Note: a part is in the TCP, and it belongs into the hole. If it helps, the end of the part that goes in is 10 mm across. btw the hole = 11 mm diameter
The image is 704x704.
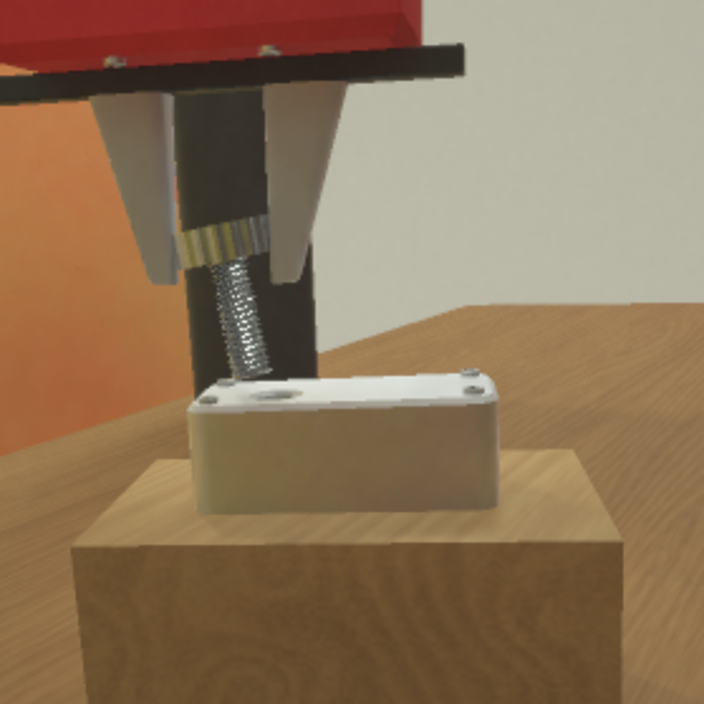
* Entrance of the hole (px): (276, 394)
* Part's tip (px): (251, 375)
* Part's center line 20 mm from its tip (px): (234, 293)
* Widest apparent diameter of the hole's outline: 46 px
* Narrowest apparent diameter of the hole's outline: 8 px
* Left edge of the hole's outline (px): (253, 396)
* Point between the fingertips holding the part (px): (224, 283)
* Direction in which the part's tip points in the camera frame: [0.21, 0.96, 0.18]
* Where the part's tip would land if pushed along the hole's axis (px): (252, 393)
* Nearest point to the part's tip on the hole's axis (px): (275, 375)

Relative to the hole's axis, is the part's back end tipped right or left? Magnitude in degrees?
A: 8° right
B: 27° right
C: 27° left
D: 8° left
D

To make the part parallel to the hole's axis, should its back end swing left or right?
Right

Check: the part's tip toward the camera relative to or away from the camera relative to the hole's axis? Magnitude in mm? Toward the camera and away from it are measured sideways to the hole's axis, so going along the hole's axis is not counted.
Hard to tell from this view: somewhere between 0.0 mm and 14.0 mm away. A closer look or another angle would help.

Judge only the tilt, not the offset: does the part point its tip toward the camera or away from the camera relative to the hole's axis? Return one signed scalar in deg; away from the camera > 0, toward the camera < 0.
-2

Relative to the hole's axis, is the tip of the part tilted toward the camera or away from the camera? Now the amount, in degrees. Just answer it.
2° toward

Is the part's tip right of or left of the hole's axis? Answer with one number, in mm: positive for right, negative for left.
-5.7

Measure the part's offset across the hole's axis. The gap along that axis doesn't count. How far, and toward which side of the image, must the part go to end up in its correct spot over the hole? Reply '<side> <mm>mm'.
right 5.7mm
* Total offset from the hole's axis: 6.5 mm
